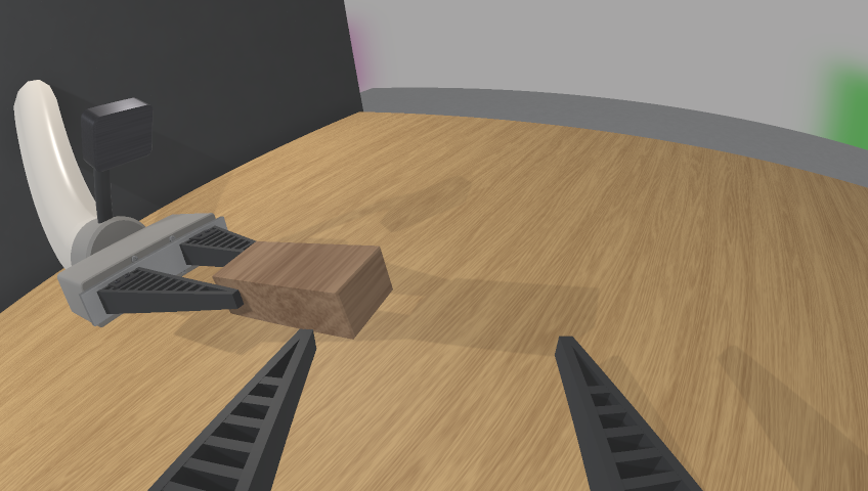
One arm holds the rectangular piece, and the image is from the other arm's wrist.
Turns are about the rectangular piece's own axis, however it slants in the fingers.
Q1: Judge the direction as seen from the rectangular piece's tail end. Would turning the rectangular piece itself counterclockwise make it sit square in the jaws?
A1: Yes
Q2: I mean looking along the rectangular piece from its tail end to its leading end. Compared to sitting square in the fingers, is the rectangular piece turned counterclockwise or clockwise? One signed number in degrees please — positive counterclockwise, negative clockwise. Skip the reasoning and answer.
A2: -6.8
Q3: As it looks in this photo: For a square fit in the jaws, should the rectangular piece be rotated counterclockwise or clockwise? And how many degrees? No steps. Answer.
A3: Clockwise, 6.8 degrees
